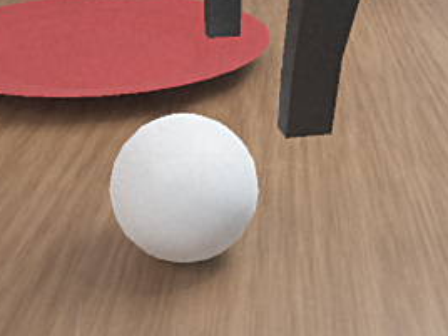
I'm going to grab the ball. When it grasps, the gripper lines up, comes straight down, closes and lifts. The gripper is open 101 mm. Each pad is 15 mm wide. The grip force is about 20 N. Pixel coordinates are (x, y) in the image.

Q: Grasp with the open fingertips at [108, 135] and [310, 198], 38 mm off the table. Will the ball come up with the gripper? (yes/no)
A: yes
